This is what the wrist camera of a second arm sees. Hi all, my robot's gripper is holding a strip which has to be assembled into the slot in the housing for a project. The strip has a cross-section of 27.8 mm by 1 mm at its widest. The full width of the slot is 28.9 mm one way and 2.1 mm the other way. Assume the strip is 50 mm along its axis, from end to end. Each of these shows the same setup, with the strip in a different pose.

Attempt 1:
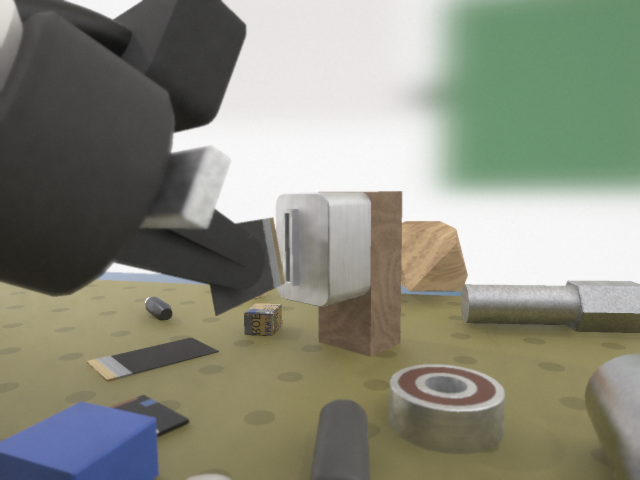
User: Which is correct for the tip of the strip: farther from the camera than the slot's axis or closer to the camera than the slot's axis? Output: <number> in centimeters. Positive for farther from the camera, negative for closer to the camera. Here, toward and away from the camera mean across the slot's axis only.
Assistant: 0.01
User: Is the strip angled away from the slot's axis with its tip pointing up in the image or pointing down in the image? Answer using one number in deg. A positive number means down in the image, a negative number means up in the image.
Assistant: -4.3

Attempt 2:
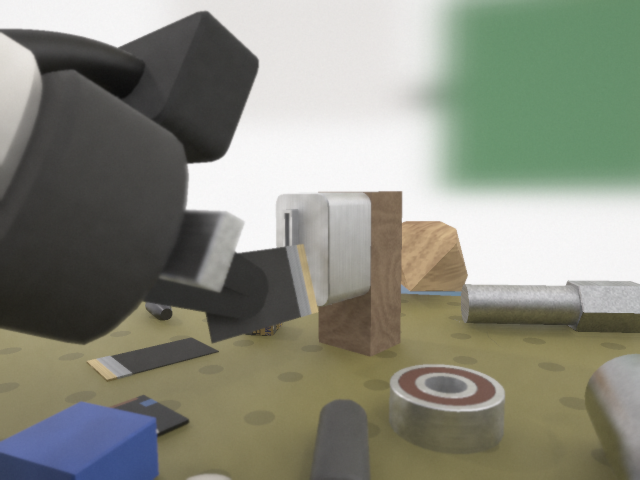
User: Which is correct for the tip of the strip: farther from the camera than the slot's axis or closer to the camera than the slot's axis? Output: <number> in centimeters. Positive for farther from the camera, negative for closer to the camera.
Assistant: -1.12
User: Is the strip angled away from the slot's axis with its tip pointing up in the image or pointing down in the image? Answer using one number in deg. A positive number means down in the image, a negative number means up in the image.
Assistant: 0.0

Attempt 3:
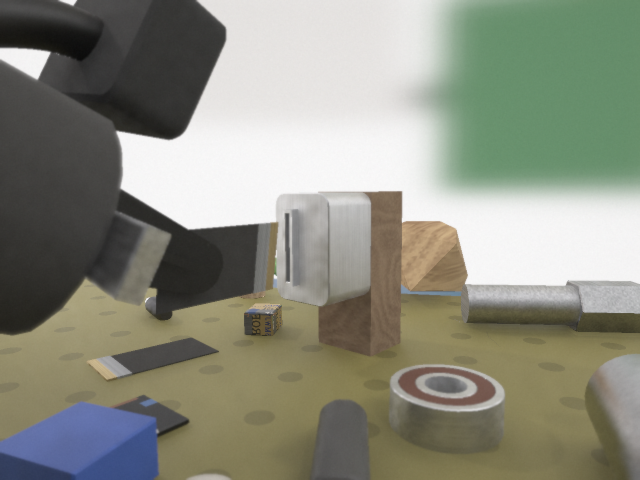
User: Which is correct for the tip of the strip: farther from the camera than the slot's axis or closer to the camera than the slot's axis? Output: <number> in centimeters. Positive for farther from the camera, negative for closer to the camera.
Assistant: -0.27
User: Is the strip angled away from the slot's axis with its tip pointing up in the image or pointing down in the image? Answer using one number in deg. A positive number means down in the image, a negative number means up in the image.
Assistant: -0.3

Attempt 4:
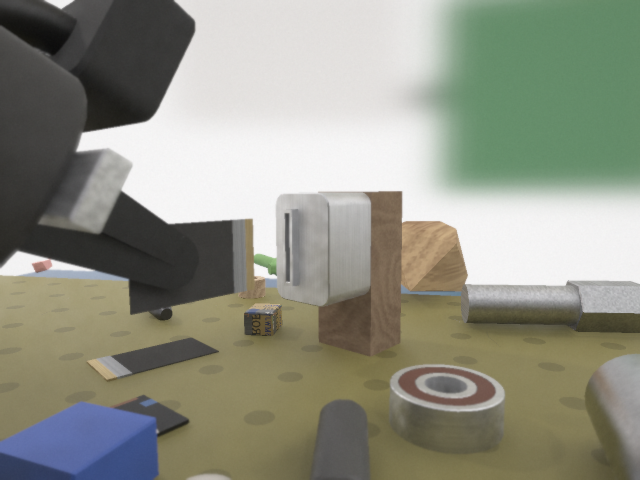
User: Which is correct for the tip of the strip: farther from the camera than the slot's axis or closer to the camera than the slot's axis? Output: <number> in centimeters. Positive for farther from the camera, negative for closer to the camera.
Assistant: 0.01
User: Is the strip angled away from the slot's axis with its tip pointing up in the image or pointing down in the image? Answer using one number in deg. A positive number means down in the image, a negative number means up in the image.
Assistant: 0.0

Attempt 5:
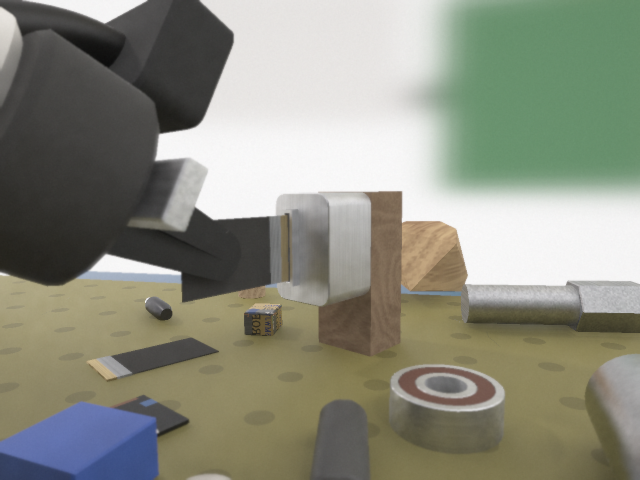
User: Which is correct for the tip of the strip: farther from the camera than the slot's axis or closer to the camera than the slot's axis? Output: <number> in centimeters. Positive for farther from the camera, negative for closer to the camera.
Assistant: 0.00
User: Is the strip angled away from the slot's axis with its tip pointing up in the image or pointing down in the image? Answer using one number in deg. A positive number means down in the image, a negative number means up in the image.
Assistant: 0.0

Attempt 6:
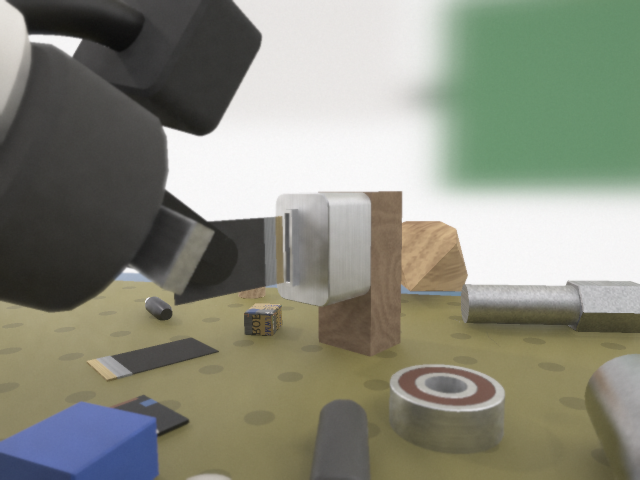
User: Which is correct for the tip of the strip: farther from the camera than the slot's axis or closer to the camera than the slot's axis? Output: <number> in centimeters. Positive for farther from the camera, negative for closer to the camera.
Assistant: -0.01
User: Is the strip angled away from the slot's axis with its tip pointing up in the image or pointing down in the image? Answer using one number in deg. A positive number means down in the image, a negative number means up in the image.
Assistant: -0.2

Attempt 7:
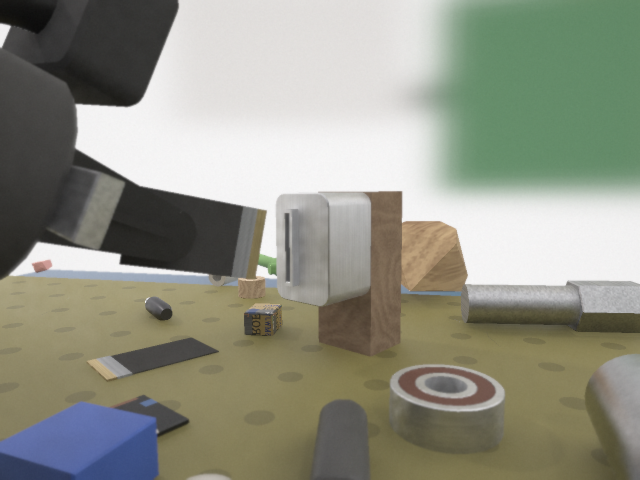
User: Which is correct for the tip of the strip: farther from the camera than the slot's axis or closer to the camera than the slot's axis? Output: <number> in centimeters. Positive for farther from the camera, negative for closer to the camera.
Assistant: -0.04
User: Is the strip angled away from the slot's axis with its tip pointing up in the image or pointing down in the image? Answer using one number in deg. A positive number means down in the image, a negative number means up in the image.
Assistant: 14.5

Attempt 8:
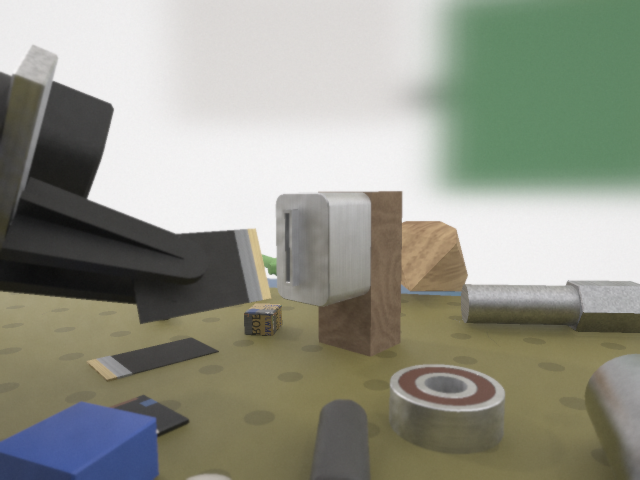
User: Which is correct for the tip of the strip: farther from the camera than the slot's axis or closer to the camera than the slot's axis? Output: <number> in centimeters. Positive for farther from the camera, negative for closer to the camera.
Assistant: -0.40
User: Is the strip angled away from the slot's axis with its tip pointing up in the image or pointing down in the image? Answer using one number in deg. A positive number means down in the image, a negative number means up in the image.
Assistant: 1.3
